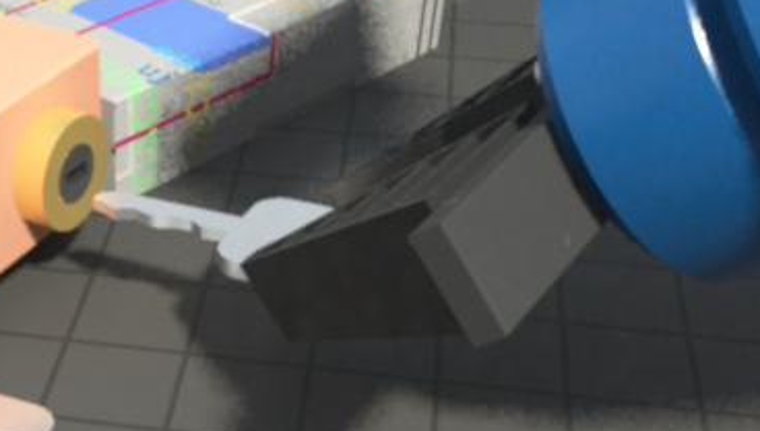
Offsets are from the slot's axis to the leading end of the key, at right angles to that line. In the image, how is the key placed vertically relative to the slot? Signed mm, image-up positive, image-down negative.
-4.0 mm
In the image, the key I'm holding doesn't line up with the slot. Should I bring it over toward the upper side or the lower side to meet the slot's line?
upper
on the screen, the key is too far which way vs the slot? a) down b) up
a
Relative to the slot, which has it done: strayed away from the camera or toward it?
toward
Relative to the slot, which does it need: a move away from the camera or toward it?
away
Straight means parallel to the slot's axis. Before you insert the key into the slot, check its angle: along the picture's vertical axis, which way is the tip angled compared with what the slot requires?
Down
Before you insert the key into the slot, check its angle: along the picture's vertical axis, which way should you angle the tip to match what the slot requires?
Up
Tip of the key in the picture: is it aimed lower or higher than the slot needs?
lower
